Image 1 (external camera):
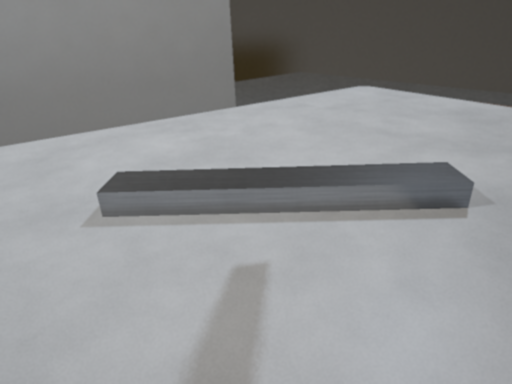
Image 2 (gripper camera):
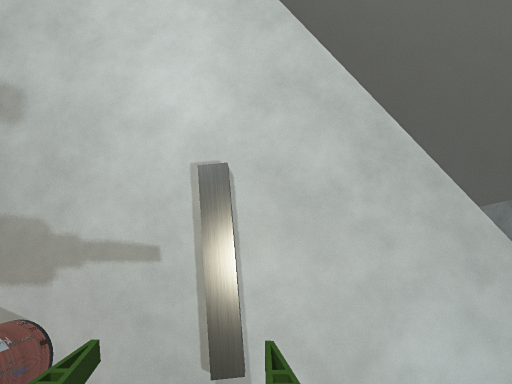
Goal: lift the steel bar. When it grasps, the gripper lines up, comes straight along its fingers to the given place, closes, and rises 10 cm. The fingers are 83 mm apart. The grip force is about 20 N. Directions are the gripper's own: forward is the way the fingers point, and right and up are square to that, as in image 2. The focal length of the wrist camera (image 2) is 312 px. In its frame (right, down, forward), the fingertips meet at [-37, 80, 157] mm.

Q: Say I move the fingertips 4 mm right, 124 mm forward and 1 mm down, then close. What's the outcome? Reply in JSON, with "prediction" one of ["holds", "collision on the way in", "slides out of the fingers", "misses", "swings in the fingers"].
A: {"prediction": "holds"}
